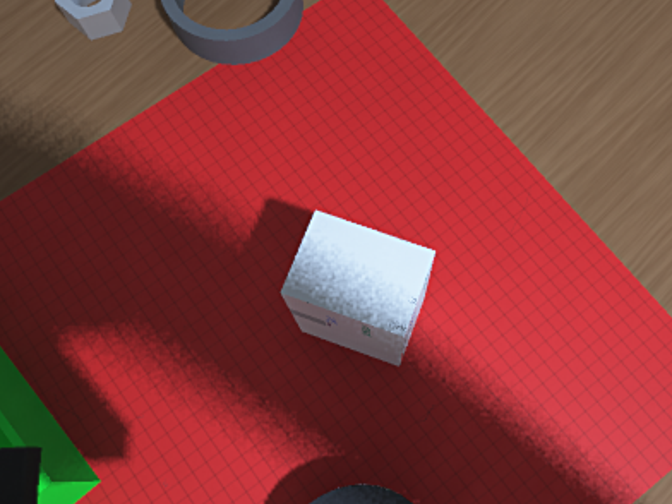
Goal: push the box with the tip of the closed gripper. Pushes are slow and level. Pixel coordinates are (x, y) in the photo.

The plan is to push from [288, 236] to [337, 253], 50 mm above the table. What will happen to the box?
It slides, and turns clockwise by about 15° (seen from above).
